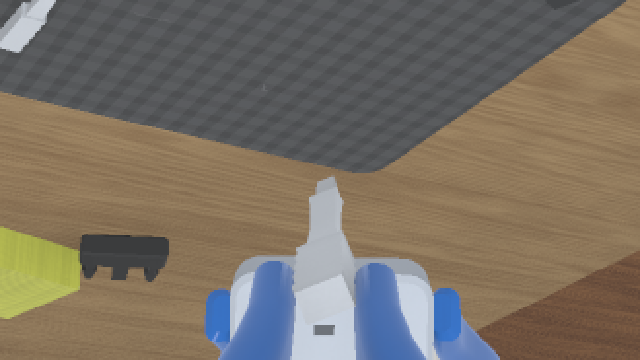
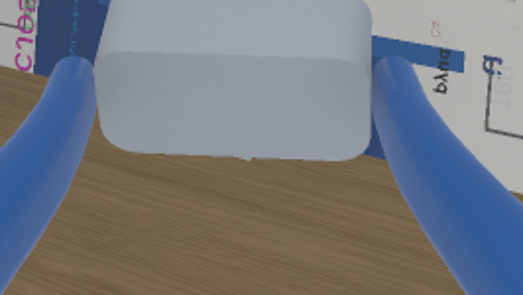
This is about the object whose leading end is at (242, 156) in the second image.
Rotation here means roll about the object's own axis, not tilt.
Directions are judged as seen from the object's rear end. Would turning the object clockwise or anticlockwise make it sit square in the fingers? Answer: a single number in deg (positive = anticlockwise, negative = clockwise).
-23
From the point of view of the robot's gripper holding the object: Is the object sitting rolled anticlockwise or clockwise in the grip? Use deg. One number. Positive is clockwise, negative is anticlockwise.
-23
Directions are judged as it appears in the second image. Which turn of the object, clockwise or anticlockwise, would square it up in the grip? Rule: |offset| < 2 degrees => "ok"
anticlockwise
